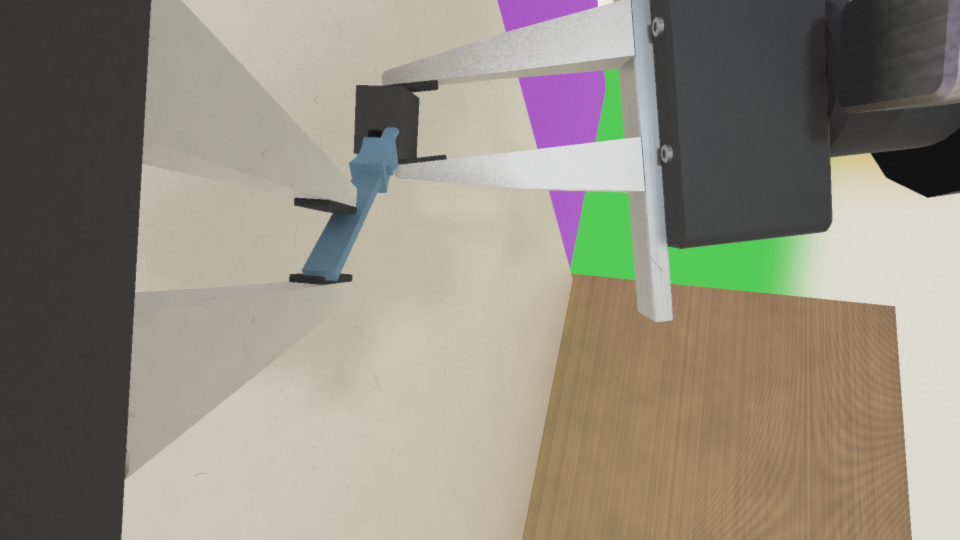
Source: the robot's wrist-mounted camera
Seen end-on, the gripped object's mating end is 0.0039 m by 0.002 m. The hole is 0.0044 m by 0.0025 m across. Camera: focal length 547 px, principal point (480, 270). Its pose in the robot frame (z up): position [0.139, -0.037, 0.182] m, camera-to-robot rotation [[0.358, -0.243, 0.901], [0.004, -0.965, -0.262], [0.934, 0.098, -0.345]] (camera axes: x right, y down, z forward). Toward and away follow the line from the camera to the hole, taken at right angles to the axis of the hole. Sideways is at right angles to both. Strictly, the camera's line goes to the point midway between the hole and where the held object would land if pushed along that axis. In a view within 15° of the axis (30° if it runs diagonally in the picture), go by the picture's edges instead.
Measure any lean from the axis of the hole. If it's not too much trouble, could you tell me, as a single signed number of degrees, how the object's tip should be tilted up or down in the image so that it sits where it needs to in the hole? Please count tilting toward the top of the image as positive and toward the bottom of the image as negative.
-30°
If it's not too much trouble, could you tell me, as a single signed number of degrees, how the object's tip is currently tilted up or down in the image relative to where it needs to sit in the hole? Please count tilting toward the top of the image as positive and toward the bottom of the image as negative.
+30°
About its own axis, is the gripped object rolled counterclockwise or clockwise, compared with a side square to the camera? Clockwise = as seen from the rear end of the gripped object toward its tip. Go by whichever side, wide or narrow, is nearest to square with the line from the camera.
Counterclockwise
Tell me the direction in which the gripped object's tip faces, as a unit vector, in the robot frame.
[0.88, 0.41, -0.23]
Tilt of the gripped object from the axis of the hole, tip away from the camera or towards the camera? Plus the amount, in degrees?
18° away
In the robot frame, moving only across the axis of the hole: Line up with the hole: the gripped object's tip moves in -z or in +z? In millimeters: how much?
5 mm -z
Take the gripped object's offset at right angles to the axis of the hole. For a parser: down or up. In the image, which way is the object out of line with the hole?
up
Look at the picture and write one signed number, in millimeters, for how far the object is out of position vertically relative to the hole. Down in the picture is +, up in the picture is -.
-3 mm
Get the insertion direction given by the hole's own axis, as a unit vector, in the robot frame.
[0.97, -0.16, -0.18]
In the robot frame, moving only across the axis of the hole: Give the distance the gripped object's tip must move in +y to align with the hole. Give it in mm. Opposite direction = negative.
-1
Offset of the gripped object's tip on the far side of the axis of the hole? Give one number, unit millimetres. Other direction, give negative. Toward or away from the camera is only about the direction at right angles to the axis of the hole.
-5
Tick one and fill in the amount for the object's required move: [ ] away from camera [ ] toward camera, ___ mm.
Away from camera, 5 mm
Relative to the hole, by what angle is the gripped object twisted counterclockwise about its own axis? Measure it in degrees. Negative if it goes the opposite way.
0
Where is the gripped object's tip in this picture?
(392, 130)
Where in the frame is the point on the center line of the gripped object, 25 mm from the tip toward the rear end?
(368, 177)
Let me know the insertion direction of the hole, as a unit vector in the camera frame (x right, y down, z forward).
[0.18, -0.10, 0.98]
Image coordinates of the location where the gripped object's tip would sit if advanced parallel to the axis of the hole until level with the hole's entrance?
(394, 131)
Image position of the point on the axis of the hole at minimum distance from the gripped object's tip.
(373, 132)
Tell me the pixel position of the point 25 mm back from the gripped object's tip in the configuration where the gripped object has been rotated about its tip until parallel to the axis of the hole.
(354, 113)
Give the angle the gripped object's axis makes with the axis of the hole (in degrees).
34
